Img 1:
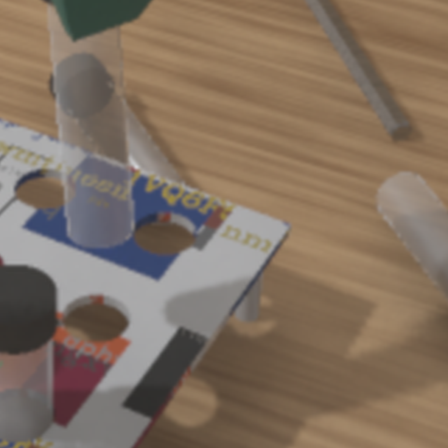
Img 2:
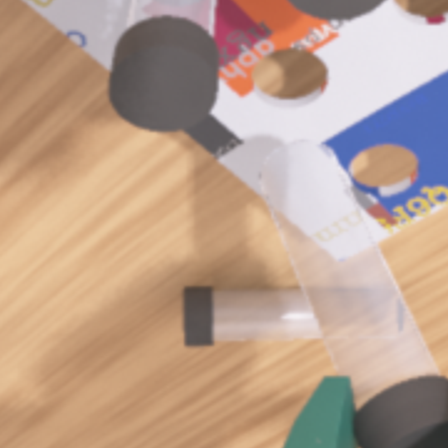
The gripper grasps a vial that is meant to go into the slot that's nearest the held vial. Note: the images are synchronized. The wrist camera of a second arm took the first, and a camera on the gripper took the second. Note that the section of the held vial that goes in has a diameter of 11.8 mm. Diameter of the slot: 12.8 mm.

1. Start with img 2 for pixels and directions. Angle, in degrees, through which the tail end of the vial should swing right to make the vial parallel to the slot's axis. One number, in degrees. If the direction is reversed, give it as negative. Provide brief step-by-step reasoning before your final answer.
Tip at [295, 166]
30 mm back along its center line: [363, 319]
If it were straight, that would be at [304, 326]
The difference has a component of 59.7 px right
At about 7.67 px/mm, that's 59.7 / 7.67 = 7.8 mm
Its tail end leans asin(7.8 / 30) = 15° that way, so its tip points left
Final answer: -15
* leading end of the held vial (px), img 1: [101, 234]
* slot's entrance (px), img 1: [96, 318]
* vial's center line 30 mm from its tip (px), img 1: [88, 75]
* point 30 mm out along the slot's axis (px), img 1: [97, 193]
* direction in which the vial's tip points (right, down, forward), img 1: [0.05, 0.90, 0.44]
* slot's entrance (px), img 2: [290, 78]
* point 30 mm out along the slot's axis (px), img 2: [295, 210]
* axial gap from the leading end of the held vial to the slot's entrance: 20.0 mm
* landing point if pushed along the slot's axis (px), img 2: [291, 83]
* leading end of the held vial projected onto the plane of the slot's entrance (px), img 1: [100, 315]
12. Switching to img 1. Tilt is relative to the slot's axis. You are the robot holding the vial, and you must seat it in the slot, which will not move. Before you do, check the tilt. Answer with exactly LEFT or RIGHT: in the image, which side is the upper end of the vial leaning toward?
LEFT
